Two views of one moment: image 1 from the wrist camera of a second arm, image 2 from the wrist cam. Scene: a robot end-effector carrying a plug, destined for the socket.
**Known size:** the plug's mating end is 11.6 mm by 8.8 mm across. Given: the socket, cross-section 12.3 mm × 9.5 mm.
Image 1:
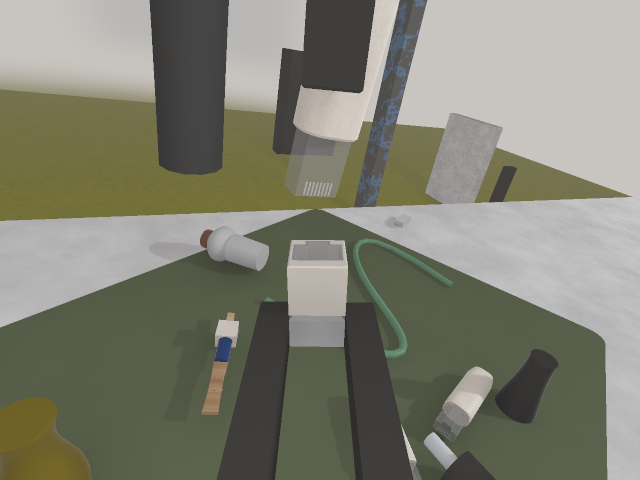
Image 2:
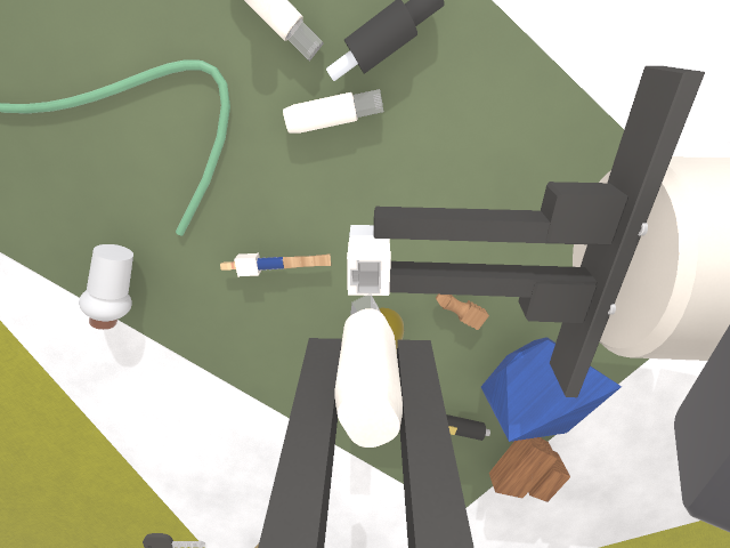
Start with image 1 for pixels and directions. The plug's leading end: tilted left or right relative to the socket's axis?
Left
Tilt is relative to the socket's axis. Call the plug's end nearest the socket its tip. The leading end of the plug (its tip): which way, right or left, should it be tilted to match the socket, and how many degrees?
Right, 13.7°
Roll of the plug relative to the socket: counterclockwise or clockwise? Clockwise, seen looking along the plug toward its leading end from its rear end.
Counterclockwise
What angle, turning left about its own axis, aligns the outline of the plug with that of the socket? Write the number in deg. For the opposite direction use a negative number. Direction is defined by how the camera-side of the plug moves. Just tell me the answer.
28.0
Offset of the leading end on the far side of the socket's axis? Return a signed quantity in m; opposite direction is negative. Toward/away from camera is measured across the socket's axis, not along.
0.000
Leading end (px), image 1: (309, 191)
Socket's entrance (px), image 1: (317, 252)
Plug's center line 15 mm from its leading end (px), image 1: (324, 132)
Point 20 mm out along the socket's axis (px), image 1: (318, 182)
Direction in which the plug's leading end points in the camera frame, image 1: [-0.25, 0.86, 0.45]
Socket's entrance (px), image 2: (368, 277)
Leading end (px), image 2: (369, 312)
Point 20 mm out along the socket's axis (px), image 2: (367, 311)
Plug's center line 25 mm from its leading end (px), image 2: (369, 349)
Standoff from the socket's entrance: 0.018 m
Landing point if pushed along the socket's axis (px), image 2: (370, 282)
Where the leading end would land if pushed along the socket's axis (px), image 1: (309, 253)
